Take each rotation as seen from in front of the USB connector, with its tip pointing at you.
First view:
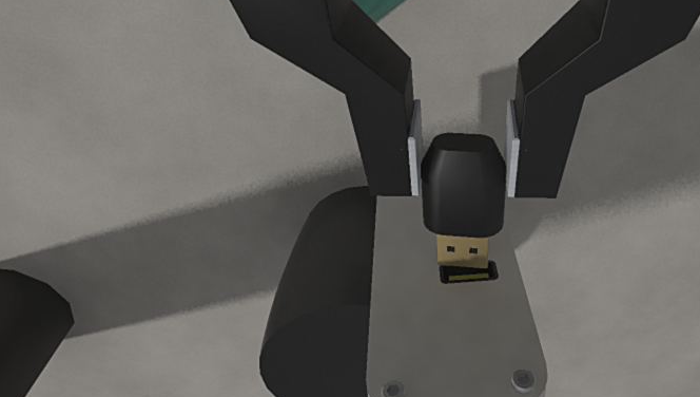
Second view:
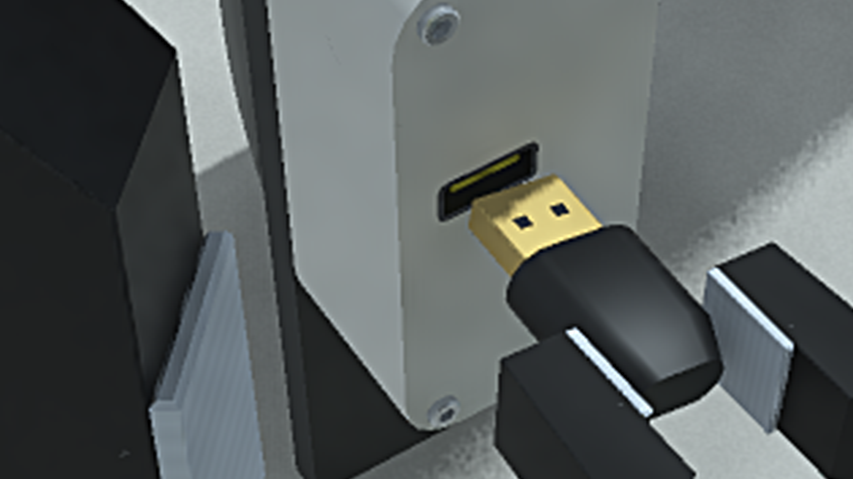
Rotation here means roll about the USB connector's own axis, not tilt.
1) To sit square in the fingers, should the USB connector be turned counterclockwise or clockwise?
Clockwise
